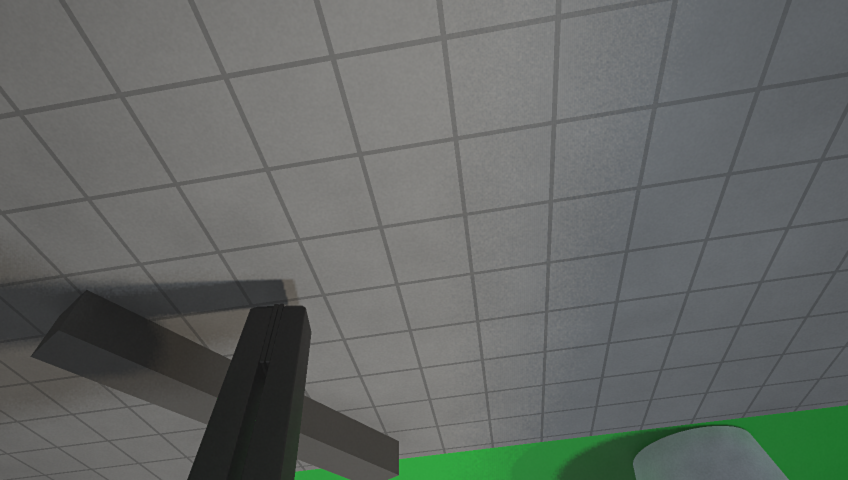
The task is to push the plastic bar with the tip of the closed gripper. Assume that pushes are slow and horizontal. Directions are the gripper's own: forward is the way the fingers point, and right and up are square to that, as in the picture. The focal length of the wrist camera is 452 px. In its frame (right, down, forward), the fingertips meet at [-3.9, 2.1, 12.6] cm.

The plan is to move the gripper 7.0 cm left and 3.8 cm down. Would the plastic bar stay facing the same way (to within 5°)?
No

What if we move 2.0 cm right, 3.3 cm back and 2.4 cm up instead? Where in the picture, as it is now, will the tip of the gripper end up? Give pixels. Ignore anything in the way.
[332, 366]

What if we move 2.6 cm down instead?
[298, 368]

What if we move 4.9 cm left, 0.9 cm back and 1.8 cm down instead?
[115, 386]

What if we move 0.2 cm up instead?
[281, 310]

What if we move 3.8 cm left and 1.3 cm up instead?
[121, 288]

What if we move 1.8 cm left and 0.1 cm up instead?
[214, 316]

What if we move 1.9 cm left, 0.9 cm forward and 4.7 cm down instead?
[259, 381]
